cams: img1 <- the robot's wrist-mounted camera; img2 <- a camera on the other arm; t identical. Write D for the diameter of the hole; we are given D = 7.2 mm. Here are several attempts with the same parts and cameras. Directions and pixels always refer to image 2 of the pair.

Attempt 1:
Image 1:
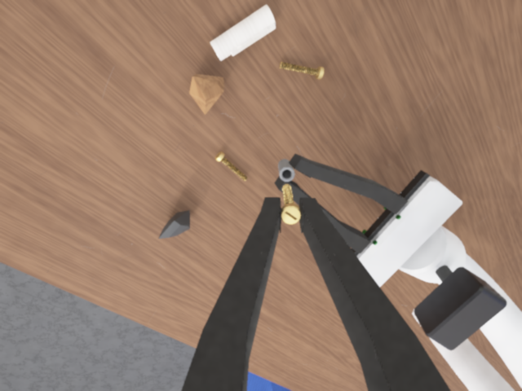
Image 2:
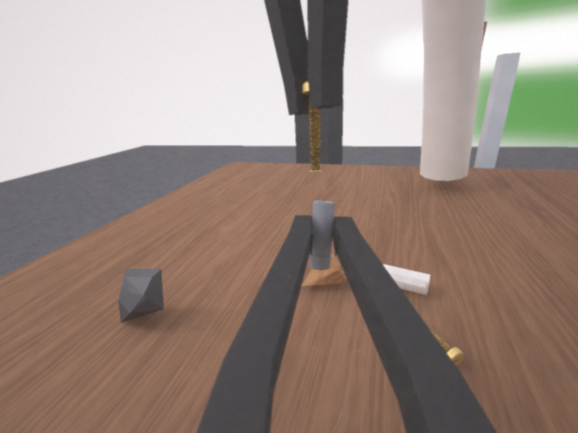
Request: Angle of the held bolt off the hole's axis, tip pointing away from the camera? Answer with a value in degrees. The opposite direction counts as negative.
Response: 3.1
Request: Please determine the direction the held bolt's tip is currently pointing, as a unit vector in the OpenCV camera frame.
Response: [0.03, 0.98, 0.18]

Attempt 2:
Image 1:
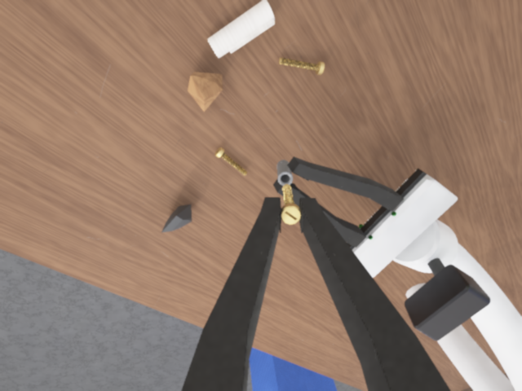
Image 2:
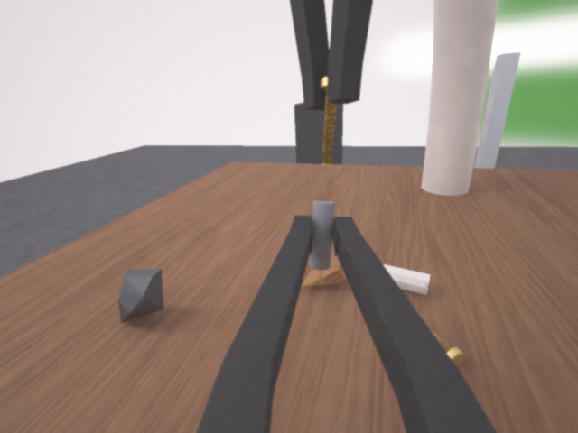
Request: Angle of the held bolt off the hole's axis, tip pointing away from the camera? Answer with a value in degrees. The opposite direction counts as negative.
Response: 0.0
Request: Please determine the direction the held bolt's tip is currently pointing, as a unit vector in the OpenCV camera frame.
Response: [-0.05, 0.99, 0.13]

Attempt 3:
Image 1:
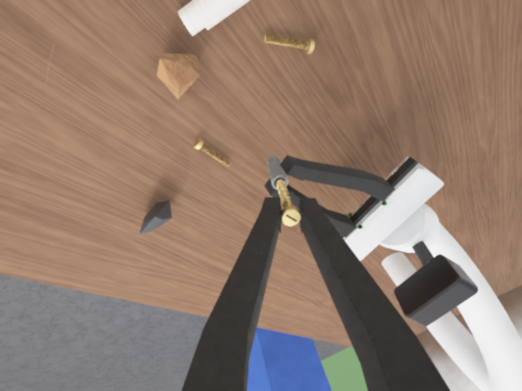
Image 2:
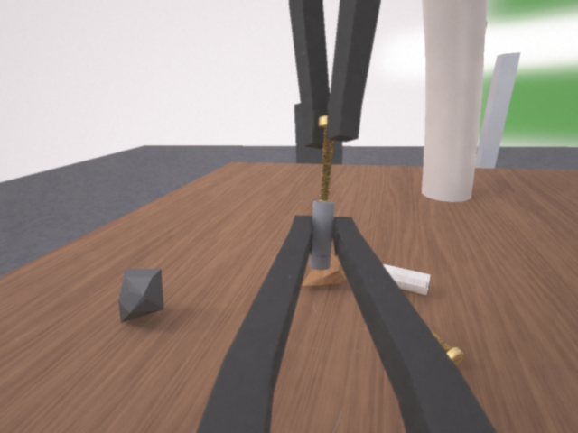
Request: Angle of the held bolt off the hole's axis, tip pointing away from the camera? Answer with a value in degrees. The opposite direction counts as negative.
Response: -0.2
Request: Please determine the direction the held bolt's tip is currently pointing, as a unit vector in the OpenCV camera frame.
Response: [-0.06, 0.99, 0.13]

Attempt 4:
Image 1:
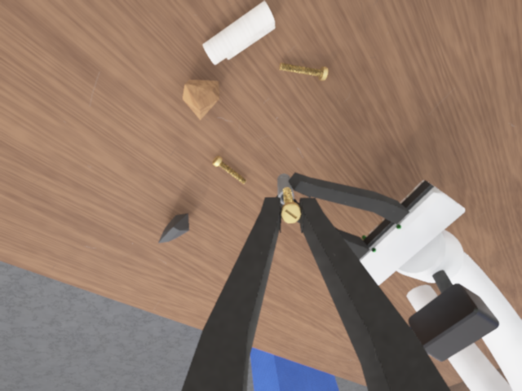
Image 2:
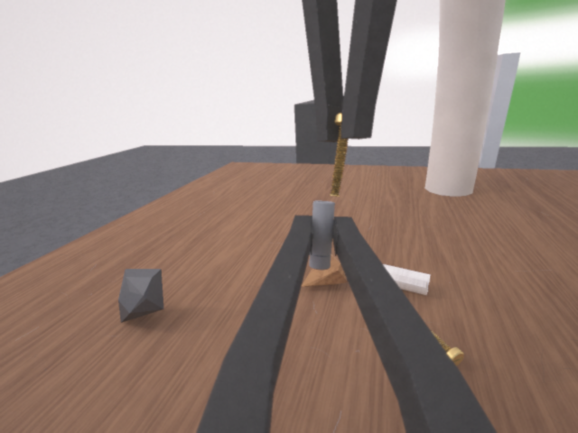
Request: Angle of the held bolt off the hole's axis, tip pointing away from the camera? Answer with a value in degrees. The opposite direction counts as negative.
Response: -4.2
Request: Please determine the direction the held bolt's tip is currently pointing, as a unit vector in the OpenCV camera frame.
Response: [-0.14, 0.99, 0.07]

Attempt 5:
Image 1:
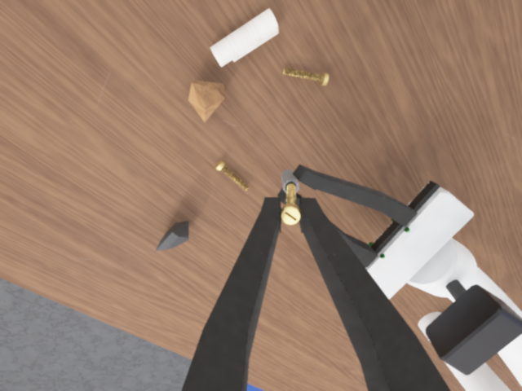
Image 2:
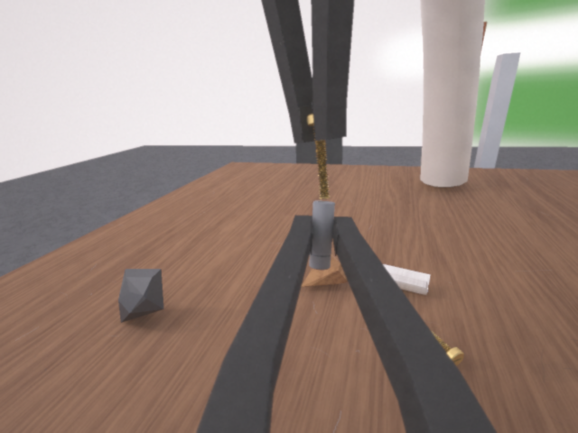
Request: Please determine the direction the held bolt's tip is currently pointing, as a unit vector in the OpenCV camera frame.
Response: [0.09, 0.99, 0.13]
